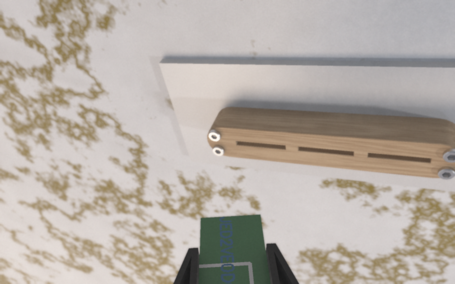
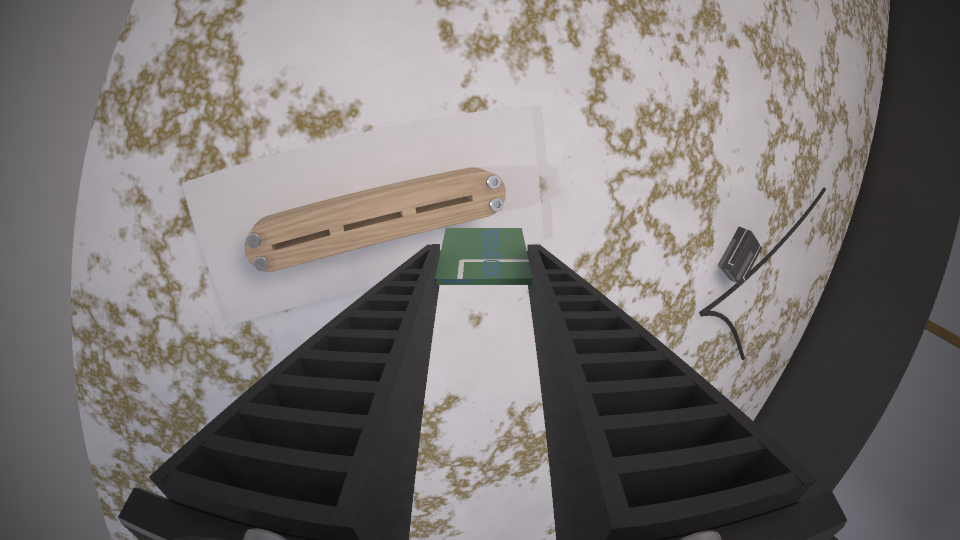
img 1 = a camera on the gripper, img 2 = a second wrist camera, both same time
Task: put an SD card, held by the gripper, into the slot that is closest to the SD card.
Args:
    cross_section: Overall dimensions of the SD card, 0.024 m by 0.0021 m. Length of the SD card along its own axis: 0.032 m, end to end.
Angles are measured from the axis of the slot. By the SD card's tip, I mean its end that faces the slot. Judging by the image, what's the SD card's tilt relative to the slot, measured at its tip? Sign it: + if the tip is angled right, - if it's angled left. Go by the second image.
20.2°
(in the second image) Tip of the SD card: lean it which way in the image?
Left
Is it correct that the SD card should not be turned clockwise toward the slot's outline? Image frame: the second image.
Yes
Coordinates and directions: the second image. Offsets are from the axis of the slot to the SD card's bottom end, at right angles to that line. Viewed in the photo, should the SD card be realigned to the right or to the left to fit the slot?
Left
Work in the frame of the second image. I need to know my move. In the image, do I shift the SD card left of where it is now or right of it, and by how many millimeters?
Left of it, 1.2 mm
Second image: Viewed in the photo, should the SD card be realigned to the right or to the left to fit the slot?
Left
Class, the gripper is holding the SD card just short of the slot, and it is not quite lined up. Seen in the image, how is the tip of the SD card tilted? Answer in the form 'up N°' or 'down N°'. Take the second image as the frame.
up 7.0°
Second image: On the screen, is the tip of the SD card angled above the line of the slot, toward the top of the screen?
Yes
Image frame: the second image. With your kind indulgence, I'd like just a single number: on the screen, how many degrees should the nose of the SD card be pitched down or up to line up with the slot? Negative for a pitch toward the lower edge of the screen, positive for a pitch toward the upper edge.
-7.0°
